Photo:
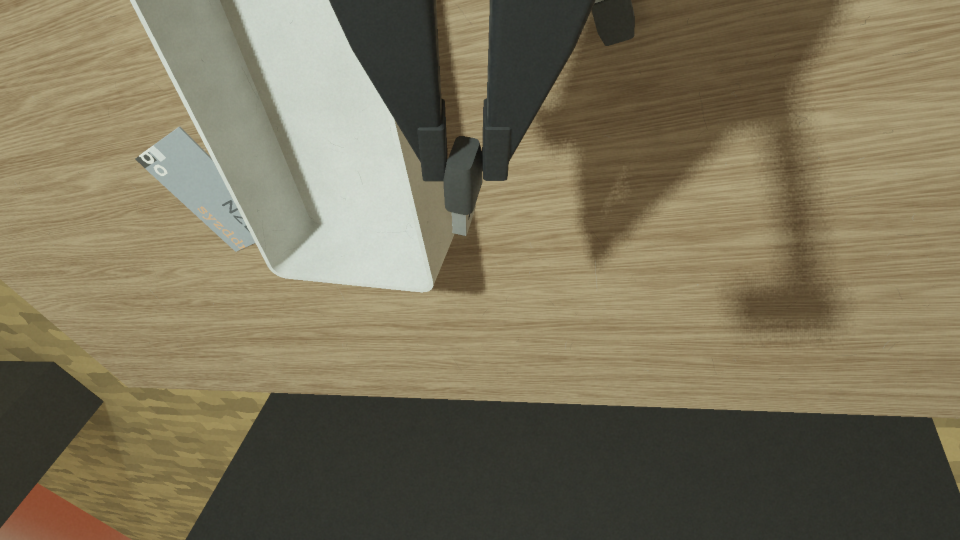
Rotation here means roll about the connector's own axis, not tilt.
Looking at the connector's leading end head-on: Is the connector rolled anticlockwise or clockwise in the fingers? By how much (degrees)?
15 degrees anticlockwise
